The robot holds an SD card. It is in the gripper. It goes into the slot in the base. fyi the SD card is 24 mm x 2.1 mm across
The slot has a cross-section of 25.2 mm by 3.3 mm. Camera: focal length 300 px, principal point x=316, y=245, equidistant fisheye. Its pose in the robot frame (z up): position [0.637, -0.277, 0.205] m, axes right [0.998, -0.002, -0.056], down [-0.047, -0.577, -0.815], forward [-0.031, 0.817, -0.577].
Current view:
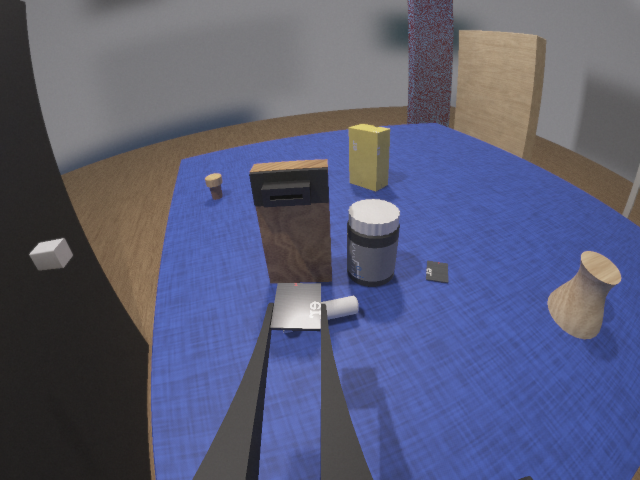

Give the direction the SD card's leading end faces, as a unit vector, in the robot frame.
[0.02, 1.00, 0.00]

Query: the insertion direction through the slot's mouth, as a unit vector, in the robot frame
[0.01, 1.00, 0.00]

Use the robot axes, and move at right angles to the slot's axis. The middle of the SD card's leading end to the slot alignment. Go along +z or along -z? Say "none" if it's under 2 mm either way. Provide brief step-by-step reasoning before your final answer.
Move right ≈ -16.6 mm, along [0.97, -0.01, -0.22]
Move farther from the camera ≈ -8.7 mm, along [-0.22, 0.00, -0.97]
z: -16.6 × -0.22 + -8.7 × -0.97 = 12.1 mm
=> +z

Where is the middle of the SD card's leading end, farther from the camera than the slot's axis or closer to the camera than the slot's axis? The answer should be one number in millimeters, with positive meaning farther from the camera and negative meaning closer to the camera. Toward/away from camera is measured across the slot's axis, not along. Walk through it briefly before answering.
Leading end at x=299, y=284, slot at x=286, y=197
Gap along the axis ≈ 85.1 mm
Pushed straight in, it lands at x=305, y=210
Its miss has a component of 9.8 px farther from the camera
Scale that way ≈ 1.14 px/mm
Offset = 9.8 / 1.14 = 8.6 mm
=> 8.6
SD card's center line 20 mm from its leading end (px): x=297, y=311
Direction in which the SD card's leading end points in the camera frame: [0.02, -0.58, 0.81]
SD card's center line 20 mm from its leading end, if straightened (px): x=297, y=311
